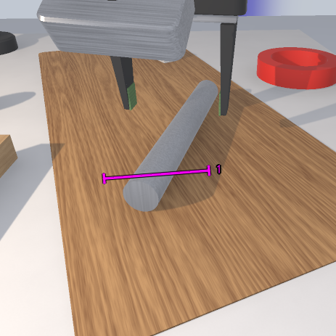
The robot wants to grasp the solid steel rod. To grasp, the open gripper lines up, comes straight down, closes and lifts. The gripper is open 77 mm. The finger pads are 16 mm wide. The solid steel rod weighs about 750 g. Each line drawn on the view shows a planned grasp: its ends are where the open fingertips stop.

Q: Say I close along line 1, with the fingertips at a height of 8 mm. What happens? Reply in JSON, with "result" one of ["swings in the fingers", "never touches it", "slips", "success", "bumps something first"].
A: {"result": "swings in the fingers"}
